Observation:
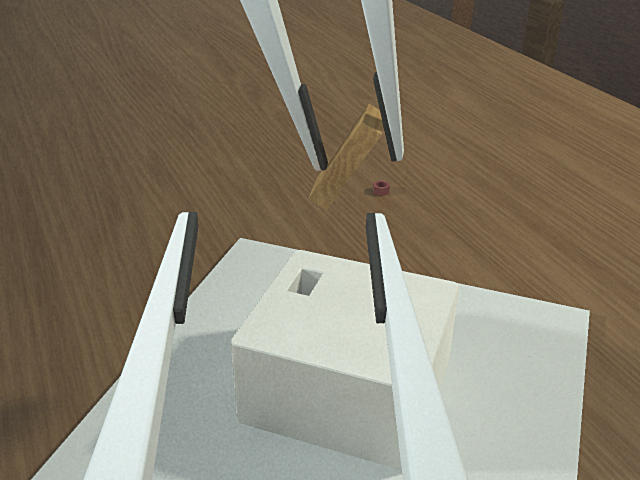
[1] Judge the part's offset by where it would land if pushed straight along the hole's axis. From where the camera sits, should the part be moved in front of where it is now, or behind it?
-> behind
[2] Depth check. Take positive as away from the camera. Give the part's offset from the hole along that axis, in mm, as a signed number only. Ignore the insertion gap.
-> -2.1
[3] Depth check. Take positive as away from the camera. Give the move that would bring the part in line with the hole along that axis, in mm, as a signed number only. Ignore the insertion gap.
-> +2.1
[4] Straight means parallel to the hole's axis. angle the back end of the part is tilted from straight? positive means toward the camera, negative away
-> +10°
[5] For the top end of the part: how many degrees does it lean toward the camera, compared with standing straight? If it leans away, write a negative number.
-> +10°
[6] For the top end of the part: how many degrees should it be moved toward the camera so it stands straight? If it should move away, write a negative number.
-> -10°
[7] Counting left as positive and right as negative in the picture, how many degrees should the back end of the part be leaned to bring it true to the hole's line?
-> 28°
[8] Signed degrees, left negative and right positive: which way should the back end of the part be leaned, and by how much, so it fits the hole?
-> -28°
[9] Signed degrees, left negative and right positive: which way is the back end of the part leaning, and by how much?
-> +28°
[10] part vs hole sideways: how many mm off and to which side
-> 6.2 mm, right
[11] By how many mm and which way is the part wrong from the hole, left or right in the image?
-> 6.2 mm right
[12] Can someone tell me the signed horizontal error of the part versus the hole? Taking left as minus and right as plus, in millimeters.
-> +6.2 mm
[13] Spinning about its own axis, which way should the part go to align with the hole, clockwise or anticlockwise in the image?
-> It should go clockwise.
